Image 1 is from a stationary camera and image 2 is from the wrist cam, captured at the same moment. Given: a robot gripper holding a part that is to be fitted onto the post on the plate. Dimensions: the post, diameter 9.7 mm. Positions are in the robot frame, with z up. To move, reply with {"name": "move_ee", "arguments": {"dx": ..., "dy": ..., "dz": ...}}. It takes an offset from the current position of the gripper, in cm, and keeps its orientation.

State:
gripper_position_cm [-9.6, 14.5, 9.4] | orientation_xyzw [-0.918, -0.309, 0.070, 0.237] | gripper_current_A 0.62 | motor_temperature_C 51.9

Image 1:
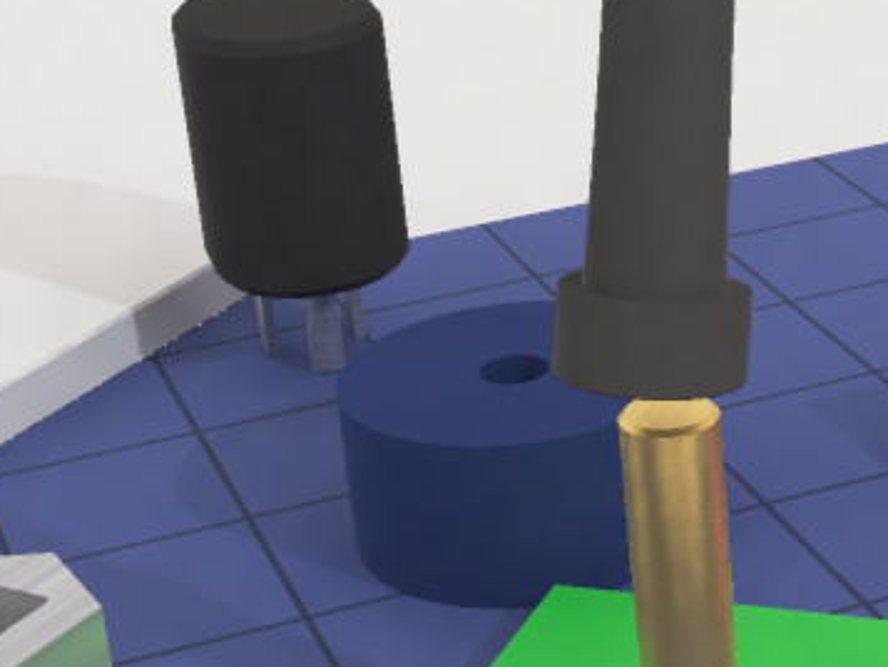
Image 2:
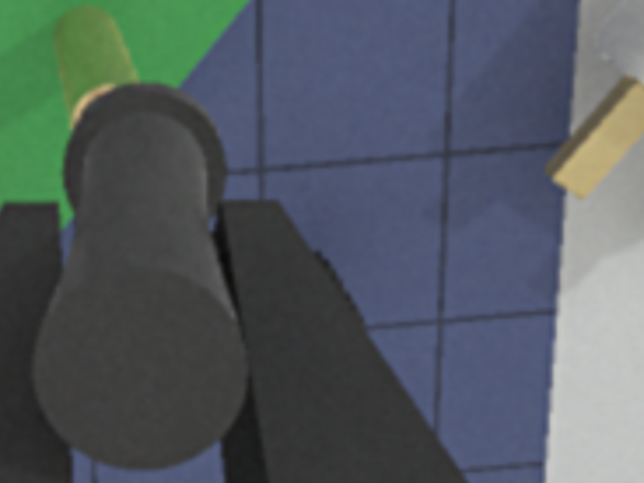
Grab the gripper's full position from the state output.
[-9.6, 14.5, 9.4]
